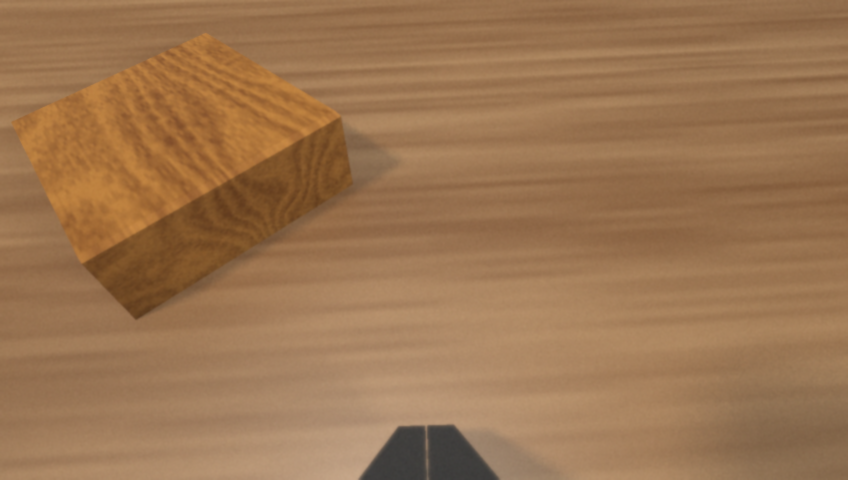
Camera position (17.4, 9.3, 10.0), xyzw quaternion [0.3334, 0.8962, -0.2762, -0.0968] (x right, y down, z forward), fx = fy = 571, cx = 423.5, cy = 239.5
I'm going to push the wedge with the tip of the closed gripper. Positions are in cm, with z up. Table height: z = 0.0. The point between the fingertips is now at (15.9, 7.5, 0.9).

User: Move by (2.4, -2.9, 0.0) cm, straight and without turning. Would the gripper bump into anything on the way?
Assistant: No

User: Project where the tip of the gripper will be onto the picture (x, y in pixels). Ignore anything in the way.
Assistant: (198, 406)
